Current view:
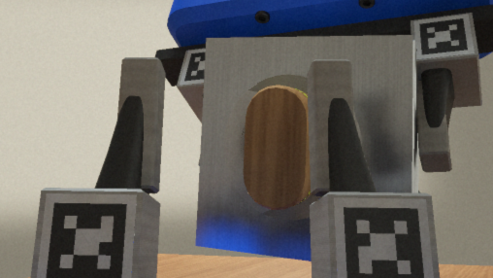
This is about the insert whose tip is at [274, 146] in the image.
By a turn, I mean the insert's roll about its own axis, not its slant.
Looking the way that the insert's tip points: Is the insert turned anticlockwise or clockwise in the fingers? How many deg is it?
anticlockwise, 6 degrees
